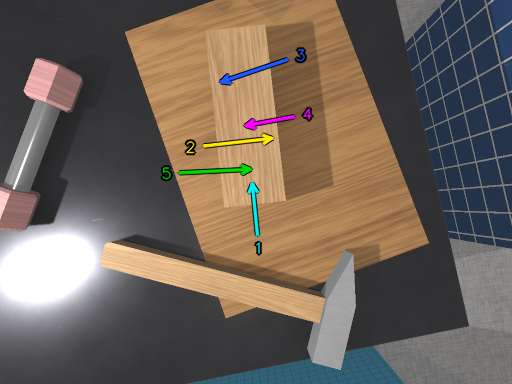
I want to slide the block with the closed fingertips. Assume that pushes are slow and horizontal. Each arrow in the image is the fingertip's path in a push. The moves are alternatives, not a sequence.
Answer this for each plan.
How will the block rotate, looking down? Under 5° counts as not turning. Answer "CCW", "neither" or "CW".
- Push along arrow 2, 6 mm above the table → CCW
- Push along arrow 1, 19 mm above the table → neither
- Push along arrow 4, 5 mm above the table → neither
